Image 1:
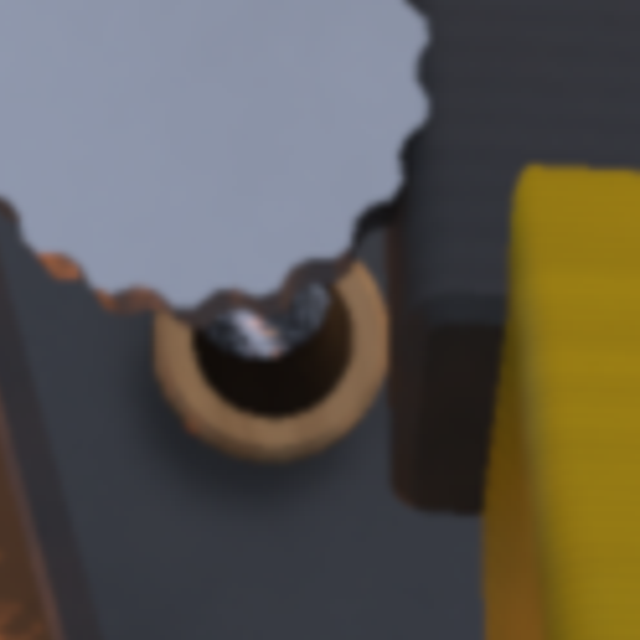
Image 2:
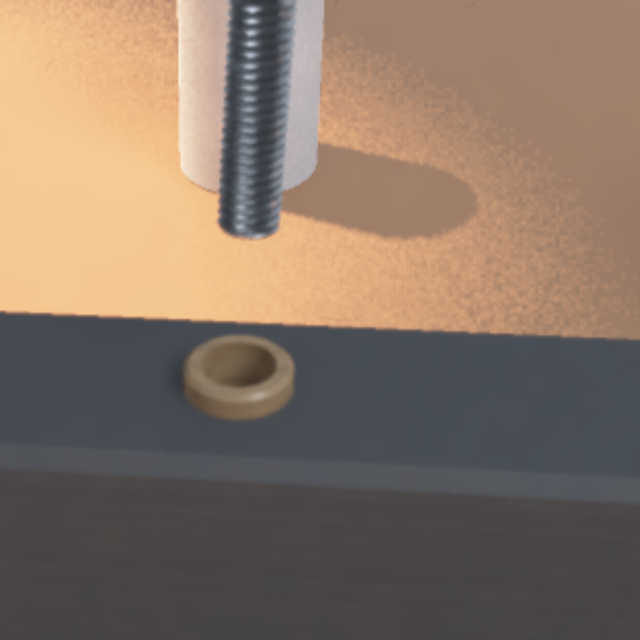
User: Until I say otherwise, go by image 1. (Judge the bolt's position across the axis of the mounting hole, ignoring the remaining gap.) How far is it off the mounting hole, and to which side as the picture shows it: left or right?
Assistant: 1 mm to the left
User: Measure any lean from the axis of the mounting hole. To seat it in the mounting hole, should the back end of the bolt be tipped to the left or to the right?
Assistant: right
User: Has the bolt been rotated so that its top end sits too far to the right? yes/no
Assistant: no
